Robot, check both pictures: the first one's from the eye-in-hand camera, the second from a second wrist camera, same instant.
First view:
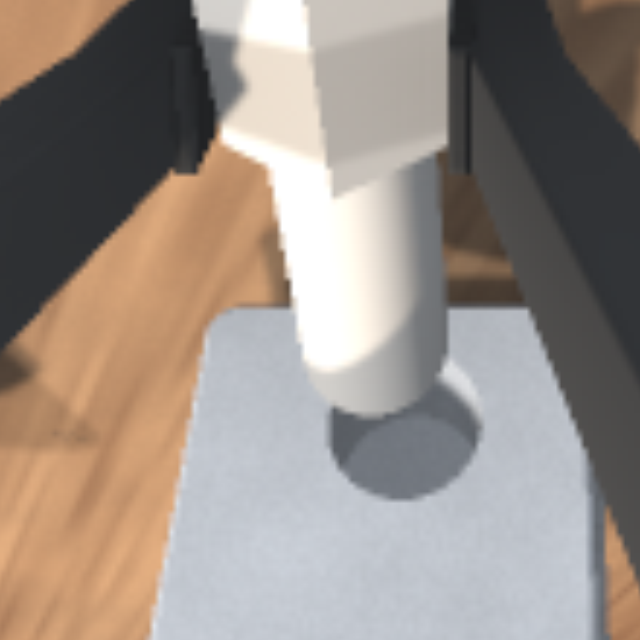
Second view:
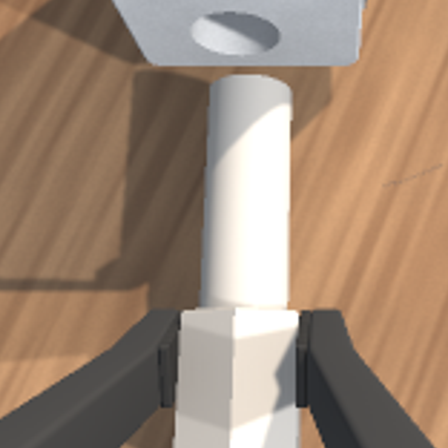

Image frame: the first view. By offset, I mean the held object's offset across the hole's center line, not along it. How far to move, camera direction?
4 mm toward the camera.

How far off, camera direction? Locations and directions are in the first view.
4 mm too far from the camera.
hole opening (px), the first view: x=405, y=420
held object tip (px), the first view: x=376, y=344
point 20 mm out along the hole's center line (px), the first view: x=395, y=325
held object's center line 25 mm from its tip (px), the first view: x=360, y=210
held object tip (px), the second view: x=250, y=91
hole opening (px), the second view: x=236, y=34
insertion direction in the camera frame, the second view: [0.00, -0.97, 0.25]
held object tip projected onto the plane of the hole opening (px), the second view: x=252, y=42
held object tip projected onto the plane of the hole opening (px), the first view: x=382, y=393
